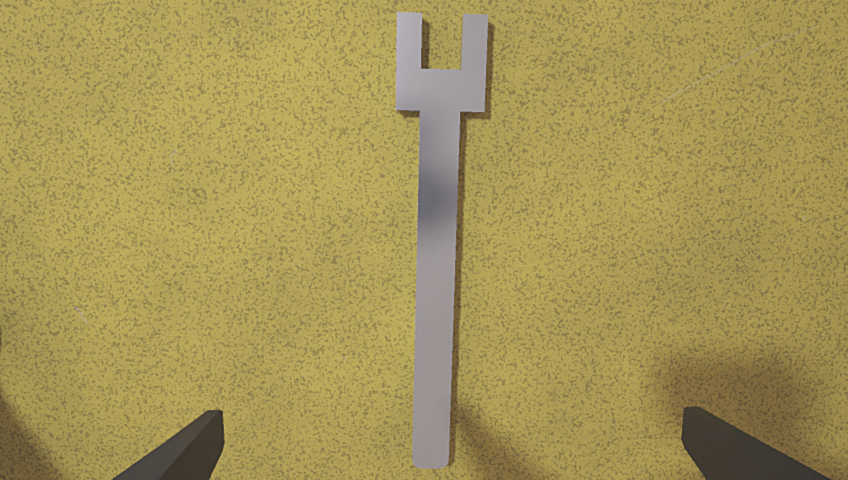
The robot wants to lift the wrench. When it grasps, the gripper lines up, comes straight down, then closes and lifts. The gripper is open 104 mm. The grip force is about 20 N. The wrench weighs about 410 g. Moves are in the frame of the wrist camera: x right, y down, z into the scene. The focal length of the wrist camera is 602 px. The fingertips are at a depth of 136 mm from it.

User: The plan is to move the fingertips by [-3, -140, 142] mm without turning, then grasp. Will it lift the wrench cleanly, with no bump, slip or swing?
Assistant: No.
